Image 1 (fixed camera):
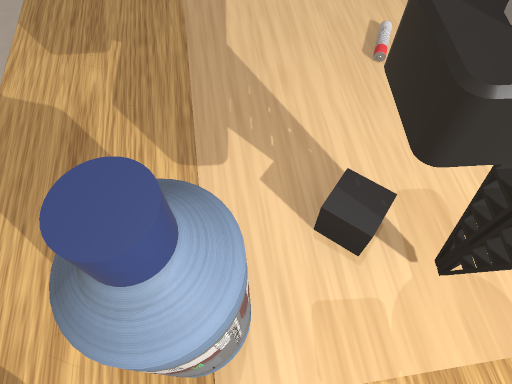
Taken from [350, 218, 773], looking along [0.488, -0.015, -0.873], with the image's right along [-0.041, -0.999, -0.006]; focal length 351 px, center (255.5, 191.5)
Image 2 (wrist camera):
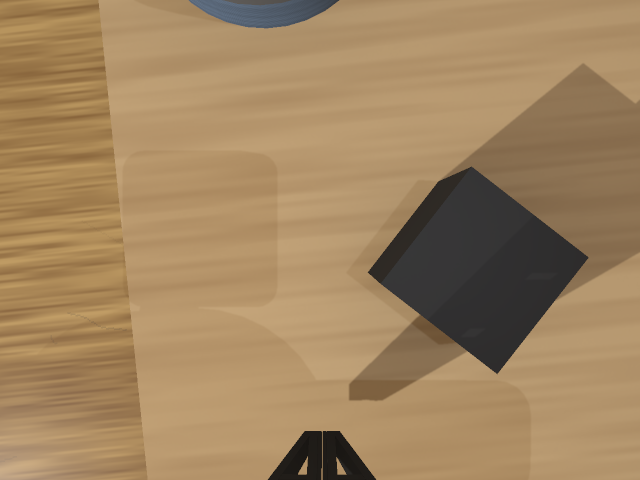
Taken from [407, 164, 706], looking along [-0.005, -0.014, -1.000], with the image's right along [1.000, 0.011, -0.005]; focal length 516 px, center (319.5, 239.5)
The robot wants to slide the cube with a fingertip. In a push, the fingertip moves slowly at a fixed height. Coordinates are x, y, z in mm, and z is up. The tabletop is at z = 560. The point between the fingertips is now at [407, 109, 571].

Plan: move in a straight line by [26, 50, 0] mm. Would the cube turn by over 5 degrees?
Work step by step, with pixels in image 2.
The push goes from [322, 439] to [424, 251].
In image 2, it goes mostly up.
The center of mass is at [464, 265]. Projected to the push's height, it's at [458, 264].
The push's line passes left of the center of mass.
Pushing up, left of the center of mass, turns it clockwise.
Answer: Yes.

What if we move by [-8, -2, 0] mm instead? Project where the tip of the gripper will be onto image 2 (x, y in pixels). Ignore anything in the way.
[293, 445]
